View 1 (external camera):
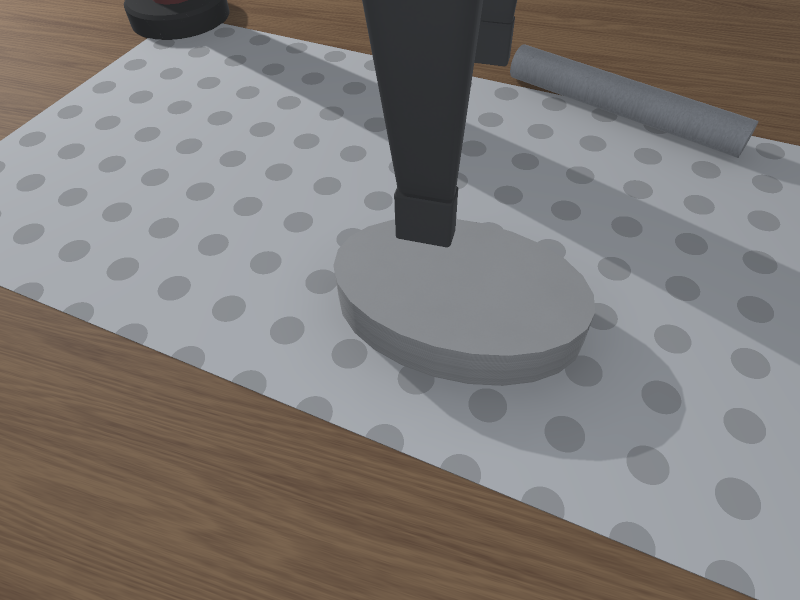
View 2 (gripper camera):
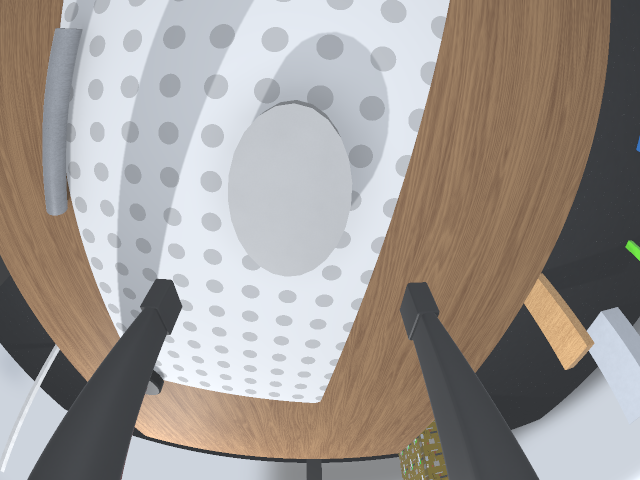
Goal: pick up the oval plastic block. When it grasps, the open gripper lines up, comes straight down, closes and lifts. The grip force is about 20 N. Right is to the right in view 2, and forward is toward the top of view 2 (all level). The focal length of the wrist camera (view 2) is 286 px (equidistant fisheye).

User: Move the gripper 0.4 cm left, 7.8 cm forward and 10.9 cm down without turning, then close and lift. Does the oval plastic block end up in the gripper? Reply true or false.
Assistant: false

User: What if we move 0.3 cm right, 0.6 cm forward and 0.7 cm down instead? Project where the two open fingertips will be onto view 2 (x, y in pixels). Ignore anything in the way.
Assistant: (184, 273) and (407, 276)

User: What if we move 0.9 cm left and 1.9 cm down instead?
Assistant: (176, 268) and (376, 271)

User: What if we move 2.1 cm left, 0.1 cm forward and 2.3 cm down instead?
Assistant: (159, 261) and (352, 264)

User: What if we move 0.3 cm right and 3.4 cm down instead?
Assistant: (204, 252) and (393, 253)

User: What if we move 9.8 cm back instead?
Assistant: (225, 392) and (373, 394)

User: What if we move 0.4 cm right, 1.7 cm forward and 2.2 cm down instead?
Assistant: (191, 237) and (404, 238)

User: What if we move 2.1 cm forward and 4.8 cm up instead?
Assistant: (114, 346) and (453, 357)
